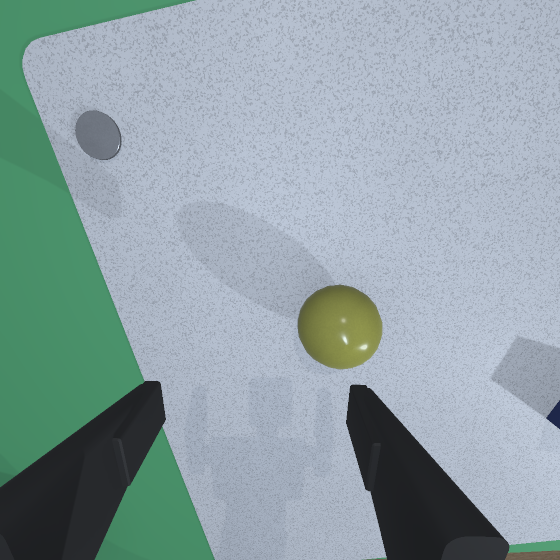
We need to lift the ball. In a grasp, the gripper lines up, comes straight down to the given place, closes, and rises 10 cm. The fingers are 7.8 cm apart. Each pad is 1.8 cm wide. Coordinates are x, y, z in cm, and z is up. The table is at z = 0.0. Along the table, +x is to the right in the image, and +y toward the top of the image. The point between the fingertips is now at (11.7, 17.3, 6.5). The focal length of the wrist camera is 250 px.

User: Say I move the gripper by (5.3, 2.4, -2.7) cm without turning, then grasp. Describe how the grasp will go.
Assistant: It slips out of the fingers as they lift.

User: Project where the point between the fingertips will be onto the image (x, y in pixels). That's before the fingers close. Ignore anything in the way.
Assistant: (365, 322)

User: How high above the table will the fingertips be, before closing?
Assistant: 3.9 cm

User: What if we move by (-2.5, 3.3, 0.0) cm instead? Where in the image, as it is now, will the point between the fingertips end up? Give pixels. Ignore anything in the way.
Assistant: (187, 332)

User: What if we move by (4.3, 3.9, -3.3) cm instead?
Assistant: (344, 289)

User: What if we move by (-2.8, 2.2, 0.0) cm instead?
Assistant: (183, 356)

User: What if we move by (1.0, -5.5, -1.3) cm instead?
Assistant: (279, 468)
